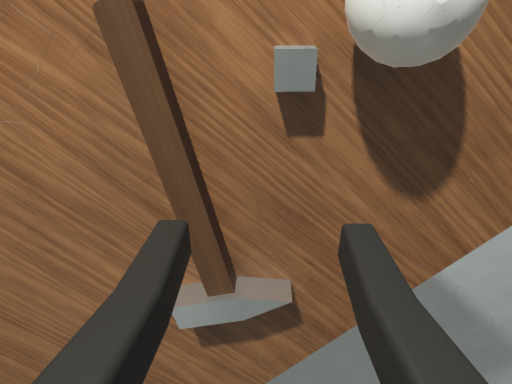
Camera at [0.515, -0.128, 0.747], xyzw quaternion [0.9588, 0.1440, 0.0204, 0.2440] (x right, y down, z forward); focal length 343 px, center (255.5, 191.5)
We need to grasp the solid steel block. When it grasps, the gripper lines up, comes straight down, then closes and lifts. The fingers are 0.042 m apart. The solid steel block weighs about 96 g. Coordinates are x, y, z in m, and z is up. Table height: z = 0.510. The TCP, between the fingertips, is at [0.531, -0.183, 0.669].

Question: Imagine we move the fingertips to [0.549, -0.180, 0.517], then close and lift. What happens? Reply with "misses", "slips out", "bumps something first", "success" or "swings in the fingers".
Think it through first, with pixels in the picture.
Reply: Open fingertips: [262, 107] and [324, 108]
Their height above the table: 0.007 m
Way in: clear.
Between the pads: nothing. They close 0.007 m to the side of it.
Answer: misses
